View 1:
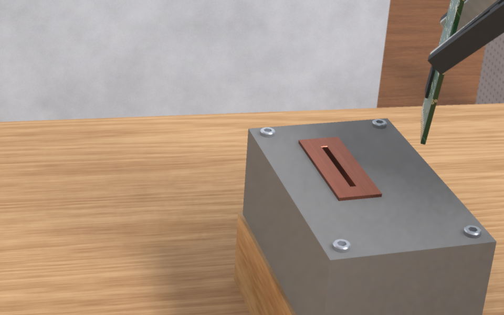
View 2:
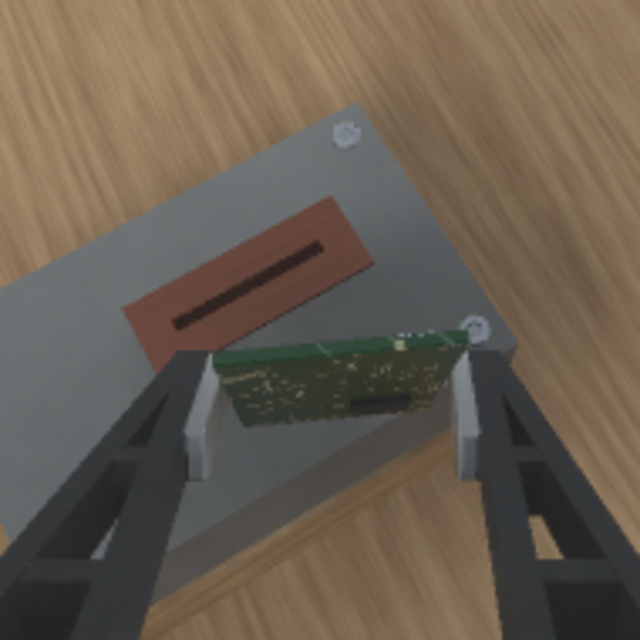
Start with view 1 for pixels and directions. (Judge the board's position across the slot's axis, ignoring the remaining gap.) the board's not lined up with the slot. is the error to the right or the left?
to the right

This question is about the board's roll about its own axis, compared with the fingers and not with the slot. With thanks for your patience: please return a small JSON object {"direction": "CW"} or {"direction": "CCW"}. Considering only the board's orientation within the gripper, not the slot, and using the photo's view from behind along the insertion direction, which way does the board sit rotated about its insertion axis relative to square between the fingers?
{"direction": "CCW"}

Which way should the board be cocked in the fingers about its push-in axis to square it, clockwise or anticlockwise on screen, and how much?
clockwise, 5.8°

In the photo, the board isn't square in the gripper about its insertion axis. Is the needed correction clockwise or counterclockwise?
Clockwise

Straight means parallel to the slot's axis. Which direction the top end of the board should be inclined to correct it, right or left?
It should be inclined to the left.

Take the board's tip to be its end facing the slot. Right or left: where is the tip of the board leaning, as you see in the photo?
left

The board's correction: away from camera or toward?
Toward the camera.

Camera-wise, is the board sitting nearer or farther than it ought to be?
farther

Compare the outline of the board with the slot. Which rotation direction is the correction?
Counterclockwise

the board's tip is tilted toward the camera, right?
yes
